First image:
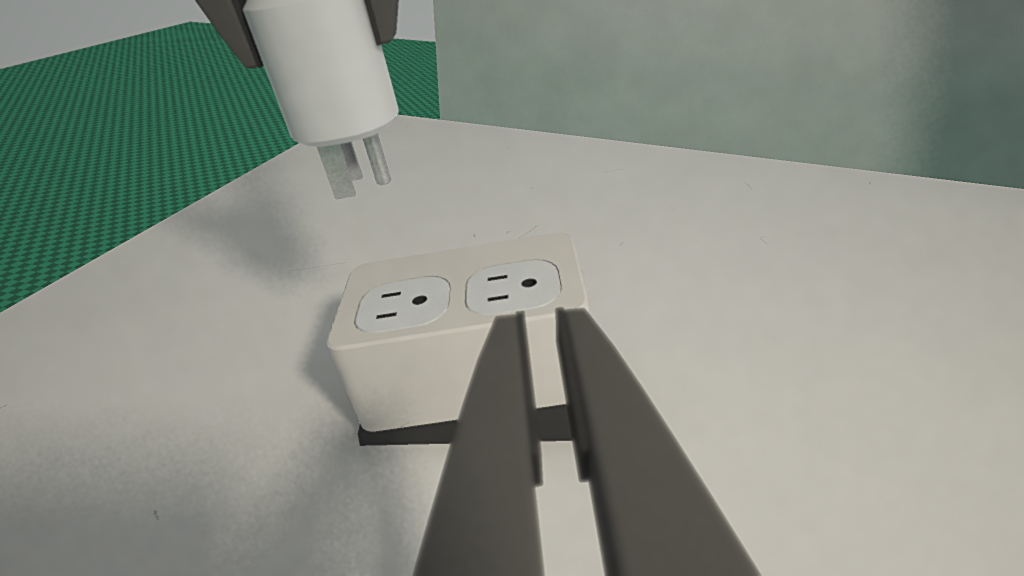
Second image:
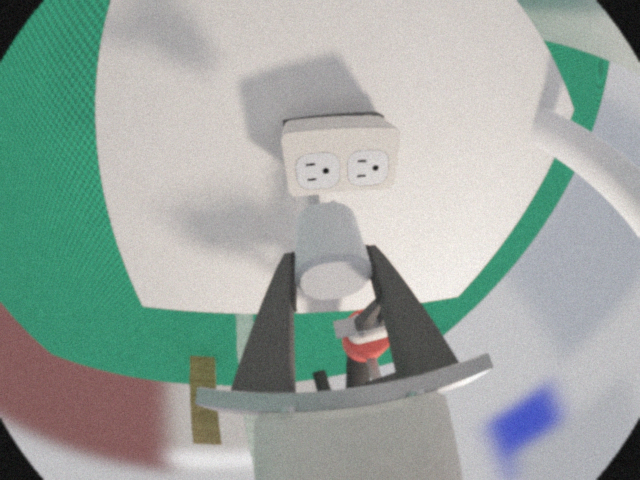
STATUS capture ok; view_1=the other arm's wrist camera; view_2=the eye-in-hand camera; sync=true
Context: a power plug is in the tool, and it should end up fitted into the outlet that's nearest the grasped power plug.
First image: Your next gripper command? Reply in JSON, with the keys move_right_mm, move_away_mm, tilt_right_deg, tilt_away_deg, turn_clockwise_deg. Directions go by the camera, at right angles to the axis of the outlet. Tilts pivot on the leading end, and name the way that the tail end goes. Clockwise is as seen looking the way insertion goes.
{"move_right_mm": -0.1, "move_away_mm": 0.0, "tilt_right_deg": 0, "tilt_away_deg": 0, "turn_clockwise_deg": 0}
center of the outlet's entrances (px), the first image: [403, 302]
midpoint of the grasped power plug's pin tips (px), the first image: [365, 185]
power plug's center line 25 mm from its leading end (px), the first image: [340, 106]
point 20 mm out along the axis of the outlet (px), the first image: [387, 254]
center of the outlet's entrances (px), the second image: [318, 171]
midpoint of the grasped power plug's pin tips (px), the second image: [323, 204]
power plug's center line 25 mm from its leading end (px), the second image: [327, 231]
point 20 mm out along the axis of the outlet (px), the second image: [319, 183]
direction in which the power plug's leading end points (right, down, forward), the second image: [-0.07, -0.67, 0.74]
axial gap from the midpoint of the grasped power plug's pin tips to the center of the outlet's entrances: 45 mm
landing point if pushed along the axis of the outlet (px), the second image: [318, 171]
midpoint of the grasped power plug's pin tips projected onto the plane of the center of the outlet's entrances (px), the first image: [403, 302]
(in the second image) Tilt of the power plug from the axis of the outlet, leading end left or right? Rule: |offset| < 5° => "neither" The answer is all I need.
neither
